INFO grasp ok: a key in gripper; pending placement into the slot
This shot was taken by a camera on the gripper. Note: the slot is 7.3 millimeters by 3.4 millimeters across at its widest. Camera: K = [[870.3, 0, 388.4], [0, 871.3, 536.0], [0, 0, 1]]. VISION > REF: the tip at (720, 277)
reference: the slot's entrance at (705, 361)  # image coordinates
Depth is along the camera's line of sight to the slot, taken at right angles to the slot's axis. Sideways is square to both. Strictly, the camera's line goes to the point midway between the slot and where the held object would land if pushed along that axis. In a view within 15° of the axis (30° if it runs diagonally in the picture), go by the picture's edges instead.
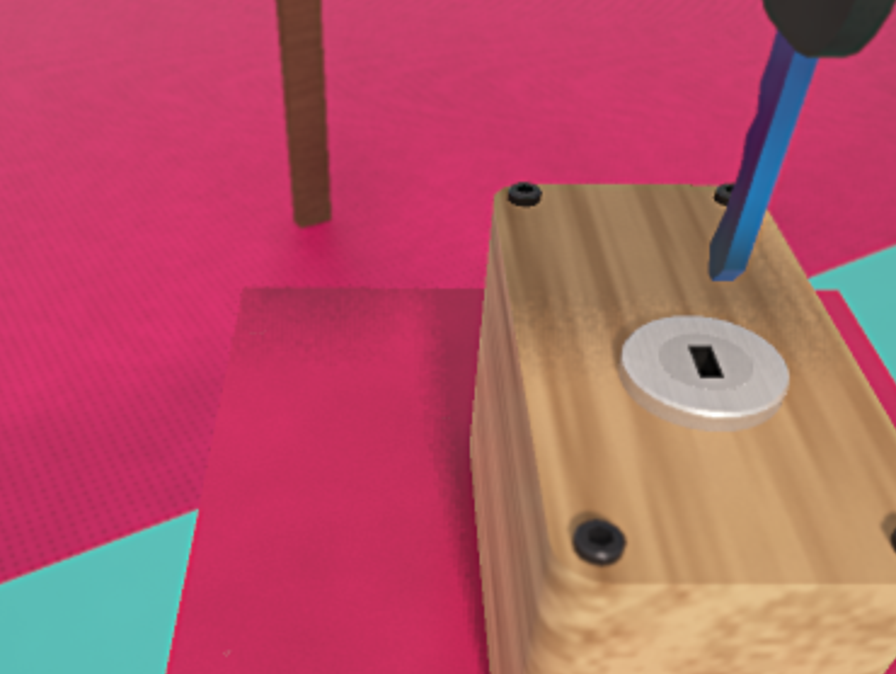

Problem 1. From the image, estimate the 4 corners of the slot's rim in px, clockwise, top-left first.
(687, 345), (711, 345), (724, 378), (699, 378)
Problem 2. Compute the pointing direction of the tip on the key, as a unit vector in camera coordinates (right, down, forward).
[-0.01, 0.67, 0.74]
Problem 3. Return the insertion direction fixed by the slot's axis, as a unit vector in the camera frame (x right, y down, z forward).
[0.00, 0.67, 0.75]
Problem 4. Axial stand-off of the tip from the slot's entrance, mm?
10.6 mm
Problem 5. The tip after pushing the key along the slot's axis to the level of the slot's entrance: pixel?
(698, 343)
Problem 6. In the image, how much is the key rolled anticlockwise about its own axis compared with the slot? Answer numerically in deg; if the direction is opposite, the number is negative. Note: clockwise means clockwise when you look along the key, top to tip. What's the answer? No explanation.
0.0
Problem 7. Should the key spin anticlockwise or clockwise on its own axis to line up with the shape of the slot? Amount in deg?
0.0 degrees
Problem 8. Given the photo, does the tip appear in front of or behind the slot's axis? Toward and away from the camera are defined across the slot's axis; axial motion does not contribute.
behind
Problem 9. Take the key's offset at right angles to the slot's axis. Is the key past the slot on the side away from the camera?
Yes
